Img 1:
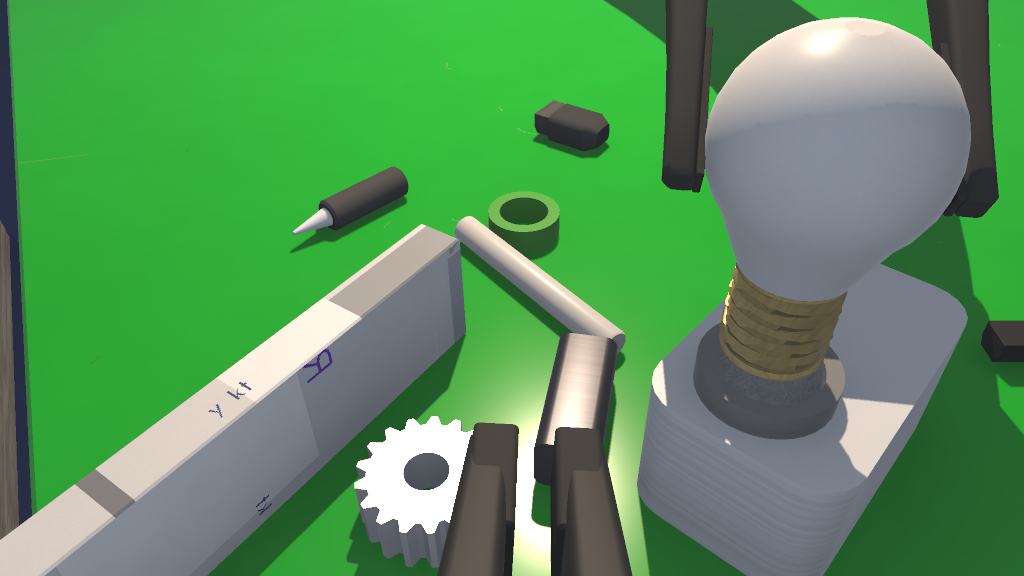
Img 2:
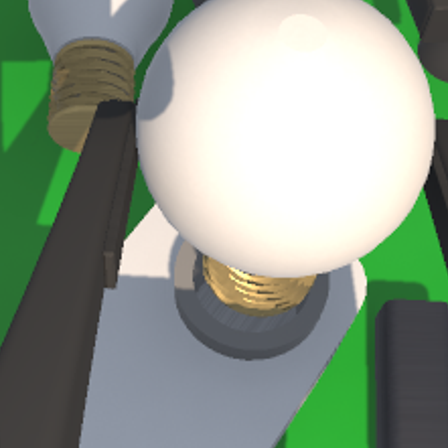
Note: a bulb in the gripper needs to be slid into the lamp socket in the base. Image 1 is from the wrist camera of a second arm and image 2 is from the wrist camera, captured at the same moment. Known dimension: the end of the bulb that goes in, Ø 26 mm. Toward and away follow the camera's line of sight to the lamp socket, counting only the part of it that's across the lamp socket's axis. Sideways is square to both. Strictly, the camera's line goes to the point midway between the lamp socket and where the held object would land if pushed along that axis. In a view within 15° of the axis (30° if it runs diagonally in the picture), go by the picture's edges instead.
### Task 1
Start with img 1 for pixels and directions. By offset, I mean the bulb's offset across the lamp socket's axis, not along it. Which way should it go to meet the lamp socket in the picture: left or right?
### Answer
Right

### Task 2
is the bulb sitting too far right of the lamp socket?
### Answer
no

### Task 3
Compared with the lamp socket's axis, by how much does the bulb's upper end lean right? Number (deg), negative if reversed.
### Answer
1

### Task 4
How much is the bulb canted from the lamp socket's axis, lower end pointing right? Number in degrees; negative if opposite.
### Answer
-1

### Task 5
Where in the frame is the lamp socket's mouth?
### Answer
(769, 363)

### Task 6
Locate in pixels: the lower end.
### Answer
(769, 345)

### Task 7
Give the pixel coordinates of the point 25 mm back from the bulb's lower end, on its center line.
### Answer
(793, 267)

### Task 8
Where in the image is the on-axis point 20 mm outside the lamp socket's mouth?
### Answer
(786, 304)

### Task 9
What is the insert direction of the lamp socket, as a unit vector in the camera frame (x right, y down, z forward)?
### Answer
[0.01, 0.77, 0.64]

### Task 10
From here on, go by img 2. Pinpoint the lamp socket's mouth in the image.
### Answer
(252, 276)

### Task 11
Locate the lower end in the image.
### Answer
(259, 266)

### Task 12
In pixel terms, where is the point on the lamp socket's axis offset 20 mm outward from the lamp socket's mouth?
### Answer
(260, 238)

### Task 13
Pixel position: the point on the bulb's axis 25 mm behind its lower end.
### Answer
(269, 215)

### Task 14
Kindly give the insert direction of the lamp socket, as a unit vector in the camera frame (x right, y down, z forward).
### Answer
[-0.12, 0.57, 0.81]

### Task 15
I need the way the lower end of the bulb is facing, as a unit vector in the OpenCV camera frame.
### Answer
[-0.11, 0.58, 0.81]

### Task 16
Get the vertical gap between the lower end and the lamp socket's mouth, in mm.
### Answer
6.0

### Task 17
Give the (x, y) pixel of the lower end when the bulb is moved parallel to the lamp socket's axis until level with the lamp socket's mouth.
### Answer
(257, 276)

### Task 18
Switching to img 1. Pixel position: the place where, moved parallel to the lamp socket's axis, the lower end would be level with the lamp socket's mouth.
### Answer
(764, 363)

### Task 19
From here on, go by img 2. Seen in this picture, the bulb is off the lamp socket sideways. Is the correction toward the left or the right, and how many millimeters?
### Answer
Toward the left, 1.2 mm

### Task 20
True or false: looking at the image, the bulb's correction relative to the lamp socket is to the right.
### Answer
False

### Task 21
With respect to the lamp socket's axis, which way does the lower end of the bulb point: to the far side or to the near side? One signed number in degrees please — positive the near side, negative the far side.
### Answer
0
